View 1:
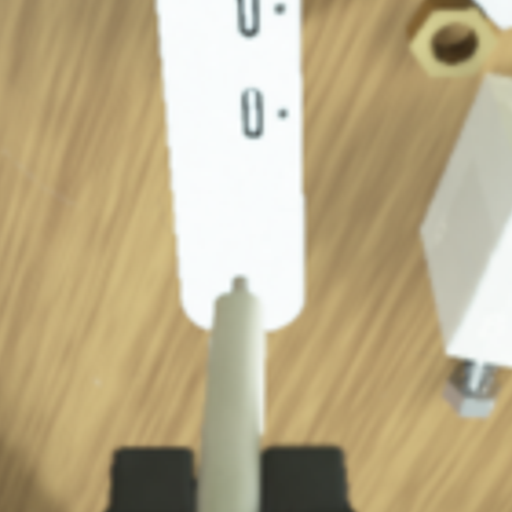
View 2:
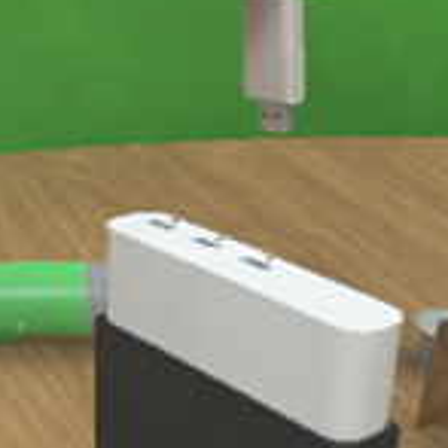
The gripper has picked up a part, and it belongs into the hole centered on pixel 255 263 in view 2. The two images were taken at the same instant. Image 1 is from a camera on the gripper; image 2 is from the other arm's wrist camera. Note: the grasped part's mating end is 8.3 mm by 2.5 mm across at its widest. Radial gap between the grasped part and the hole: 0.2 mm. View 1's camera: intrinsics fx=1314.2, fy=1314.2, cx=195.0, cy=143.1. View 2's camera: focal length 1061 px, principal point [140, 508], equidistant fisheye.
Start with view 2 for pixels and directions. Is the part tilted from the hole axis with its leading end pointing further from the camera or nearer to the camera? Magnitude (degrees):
nearer, 1°

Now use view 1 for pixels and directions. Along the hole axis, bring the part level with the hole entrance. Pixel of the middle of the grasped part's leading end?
[236, 146]

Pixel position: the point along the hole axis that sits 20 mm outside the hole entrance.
[256, 199]

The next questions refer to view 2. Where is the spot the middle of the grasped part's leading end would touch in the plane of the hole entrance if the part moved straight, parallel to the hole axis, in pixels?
[265, 272]

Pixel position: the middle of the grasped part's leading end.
[275, 130]

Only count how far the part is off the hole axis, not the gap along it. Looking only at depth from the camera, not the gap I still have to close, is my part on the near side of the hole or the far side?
It's on the near side.

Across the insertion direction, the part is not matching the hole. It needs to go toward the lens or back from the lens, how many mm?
Back from the lens, 5.5 mm.

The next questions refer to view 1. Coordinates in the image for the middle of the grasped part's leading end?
[240, 299]

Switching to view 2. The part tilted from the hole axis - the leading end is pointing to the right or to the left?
right

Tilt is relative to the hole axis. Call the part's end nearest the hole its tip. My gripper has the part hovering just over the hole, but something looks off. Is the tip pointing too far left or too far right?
Too far right.

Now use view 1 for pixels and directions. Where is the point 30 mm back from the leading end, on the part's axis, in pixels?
[230, 479]

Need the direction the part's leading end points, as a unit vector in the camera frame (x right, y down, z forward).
[0.06, -0.52, 0.85]

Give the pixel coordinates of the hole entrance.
[252, 114]

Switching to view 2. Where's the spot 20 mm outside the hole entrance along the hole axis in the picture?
[261, 180]

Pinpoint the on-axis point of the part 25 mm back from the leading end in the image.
[272, 15]

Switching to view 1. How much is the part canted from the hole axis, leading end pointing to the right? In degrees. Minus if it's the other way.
3

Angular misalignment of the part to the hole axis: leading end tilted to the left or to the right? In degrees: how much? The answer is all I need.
right, 3°

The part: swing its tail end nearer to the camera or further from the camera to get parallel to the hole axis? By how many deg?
further, 4°

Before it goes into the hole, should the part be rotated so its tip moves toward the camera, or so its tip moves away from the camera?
It should be rotated so its tip moves toward the camera.
